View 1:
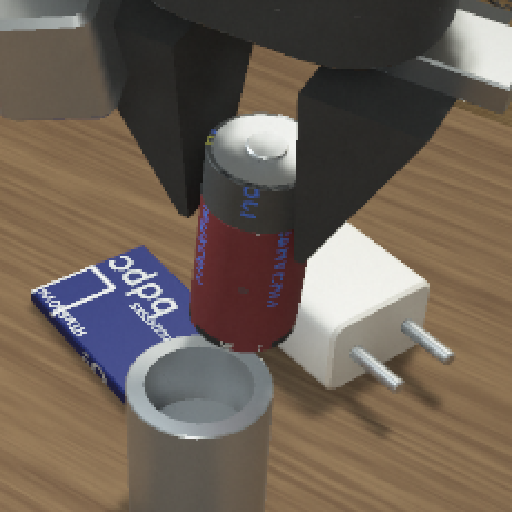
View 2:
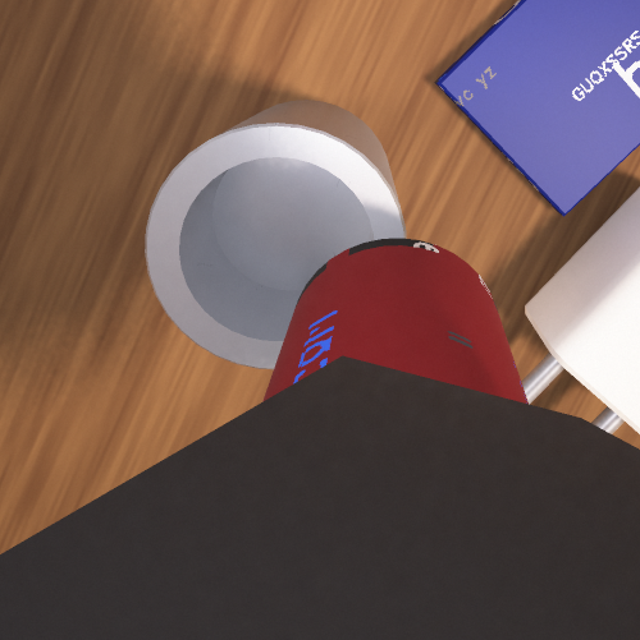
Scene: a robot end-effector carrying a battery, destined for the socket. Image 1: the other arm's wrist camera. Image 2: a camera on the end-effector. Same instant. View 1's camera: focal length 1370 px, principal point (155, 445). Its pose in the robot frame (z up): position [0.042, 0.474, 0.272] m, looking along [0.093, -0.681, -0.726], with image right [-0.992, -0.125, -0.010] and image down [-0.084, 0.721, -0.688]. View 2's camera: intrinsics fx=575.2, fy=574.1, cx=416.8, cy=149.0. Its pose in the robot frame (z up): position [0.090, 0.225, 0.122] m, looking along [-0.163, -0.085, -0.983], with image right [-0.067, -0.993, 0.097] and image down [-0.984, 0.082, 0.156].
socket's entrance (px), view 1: (199, 384)
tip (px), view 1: (242, 314)
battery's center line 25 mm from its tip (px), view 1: (254, 236)
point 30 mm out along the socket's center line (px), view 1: (200, 287)
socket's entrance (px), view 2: (278, 251)
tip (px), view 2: (396, 333)
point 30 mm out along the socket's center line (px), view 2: (230, 365)
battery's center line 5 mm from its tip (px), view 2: (396, 356)
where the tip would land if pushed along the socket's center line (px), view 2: (391, 300)
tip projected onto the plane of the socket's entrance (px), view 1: (241, 344)

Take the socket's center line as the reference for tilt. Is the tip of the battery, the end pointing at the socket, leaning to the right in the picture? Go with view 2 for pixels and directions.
Yes

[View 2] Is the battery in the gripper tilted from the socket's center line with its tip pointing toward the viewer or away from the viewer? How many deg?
5° toward

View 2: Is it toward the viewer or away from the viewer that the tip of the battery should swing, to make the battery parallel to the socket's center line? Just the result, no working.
away

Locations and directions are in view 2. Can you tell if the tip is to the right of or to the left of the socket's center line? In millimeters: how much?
16 mm right

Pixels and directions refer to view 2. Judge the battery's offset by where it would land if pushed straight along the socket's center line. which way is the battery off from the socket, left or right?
right

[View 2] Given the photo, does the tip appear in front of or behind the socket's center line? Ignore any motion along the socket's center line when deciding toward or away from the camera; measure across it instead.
behind

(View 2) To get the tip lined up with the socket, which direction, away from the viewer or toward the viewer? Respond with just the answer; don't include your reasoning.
toward
